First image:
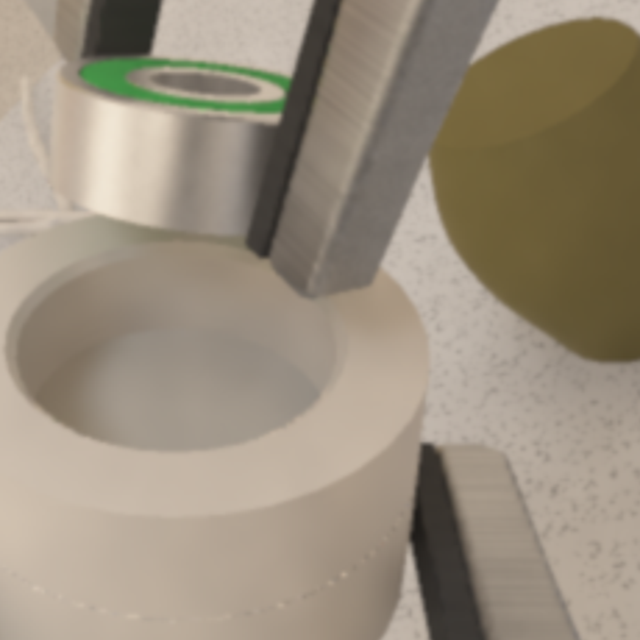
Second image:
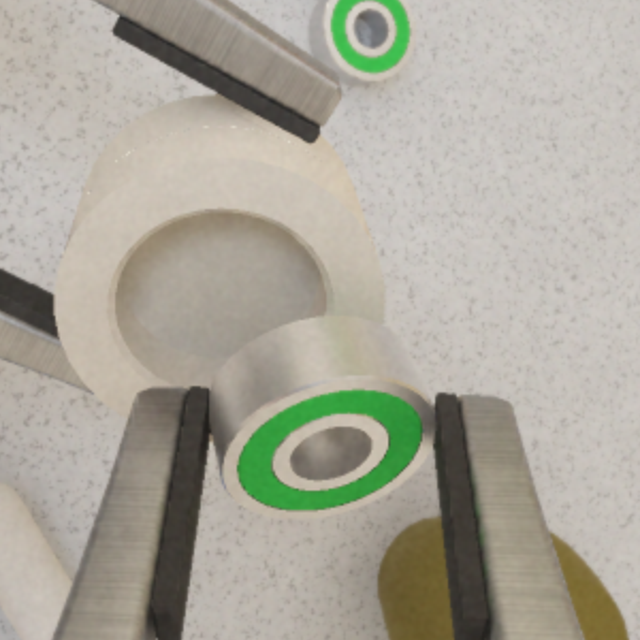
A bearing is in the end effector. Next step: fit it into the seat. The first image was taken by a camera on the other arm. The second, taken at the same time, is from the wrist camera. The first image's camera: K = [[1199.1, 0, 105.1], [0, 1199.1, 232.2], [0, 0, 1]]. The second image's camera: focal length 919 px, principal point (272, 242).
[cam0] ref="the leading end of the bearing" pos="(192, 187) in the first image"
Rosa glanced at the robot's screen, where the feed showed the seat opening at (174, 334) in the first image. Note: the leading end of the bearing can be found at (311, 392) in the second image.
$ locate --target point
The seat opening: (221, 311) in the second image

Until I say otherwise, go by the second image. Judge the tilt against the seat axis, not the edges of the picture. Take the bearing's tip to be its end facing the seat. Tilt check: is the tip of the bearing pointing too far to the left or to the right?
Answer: left

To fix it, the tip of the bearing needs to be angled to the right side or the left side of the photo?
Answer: It needs to be angled to the right side.

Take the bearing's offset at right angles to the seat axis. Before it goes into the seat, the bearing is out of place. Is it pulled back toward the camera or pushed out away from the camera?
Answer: Pushed out

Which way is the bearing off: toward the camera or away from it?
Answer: Away from the camera, 9 mm.

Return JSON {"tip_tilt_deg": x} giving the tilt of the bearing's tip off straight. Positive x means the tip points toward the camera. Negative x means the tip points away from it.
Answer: {"tip_tilt_deg": 14.5}

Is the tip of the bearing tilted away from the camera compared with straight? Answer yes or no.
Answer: no

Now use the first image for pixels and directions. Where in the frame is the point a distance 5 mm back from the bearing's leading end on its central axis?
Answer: (199, 133)

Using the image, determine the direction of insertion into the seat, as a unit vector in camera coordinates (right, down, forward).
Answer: [0.05, 0.84, 0.54]

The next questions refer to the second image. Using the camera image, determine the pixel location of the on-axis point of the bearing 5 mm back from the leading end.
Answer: (321, 423)

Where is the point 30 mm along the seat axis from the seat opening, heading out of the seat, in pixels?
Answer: (223, 473)

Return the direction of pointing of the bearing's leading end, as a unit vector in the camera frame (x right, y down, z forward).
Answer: [-0.21, -0.64, 0.74]

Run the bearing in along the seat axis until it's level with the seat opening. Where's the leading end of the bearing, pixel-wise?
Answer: (307, 364)

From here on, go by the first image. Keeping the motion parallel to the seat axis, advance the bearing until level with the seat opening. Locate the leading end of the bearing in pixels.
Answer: (193, 244)

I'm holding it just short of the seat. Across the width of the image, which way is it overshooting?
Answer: To the right.
